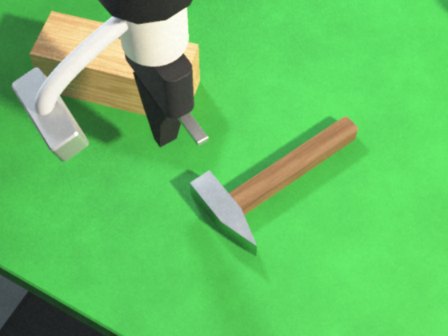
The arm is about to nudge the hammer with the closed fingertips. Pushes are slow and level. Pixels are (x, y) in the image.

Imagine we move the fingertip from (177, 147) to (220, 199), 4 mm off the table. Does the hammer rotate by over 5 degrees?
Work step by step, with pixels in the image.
In the image, it goes mostly down.
The center of mass is at (229, 204).
The push's line passes through the center of mass.
Pushing down, through the center of mass, slides it with almost no turn.
Answer: No
